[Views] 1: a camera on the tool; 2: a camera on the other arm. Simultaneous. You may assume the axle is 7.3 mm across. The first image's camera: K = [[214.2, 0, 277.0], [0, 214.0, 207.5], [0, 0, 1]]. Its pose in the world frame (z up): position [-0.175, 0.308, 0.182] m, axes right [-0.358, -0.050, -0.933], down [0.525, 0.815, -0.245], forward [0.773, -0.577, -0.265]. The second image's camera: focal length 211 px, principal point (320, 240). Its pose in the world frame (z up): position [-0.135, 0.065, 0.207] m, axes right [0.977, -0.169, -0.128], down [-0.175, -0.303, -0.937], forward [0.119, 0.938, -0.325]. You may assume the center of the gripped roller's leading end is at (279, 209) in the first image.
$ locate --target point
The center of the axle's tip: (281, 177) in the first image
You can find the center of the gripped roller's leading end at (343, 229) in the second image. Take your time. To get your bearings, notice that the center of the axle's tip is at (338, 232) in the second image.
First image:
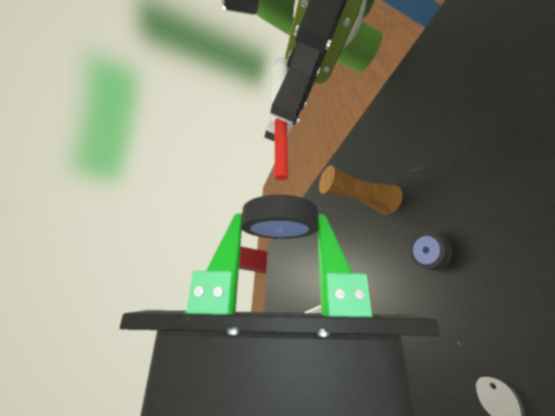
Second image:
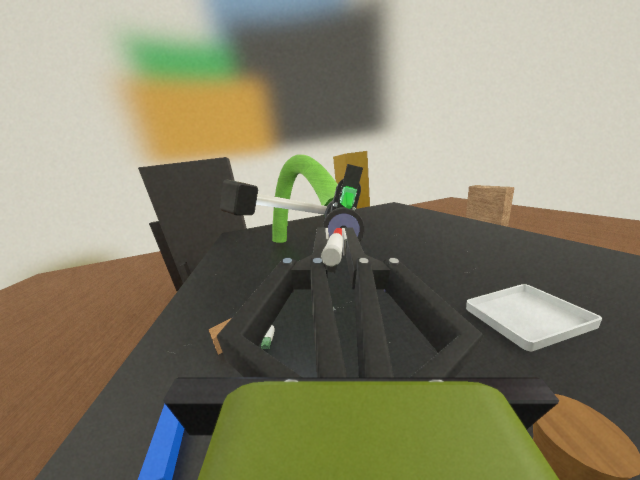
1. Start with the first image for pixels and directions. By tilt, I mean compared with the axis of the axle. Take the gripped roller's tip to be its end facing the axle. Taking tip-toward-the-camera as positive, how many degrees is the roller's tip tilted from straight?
-5 degrees

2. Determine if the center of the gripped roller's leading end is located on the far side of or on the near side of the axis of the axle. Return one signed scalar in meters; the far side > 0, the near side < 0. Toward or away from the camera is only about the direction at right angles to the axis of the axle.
0.0037

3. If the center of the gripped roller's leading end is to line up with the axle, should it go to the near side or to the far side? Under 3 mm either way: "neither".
Near side

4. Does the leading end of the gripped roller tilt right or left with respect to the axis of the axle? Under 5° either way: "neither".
neither

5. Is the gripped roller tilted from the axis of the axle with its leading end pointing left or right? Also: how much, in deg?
Right, 1°
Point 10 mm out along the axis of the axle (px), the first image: (281, 195)
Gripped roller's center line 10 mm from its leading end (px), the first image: (279, 228)
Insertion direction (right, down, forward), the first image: [0.00, -0.96, 0.29]
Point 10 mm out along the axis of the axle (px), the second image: (339, 230)
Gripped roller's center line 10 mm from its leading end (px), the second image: (343, 227)
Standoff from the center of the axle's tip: 0.0163 m
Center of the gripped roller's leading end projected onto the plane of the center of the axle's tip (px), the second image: (343, 232)
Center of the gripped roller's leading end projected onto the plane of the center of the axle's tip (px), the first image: (279, 180)
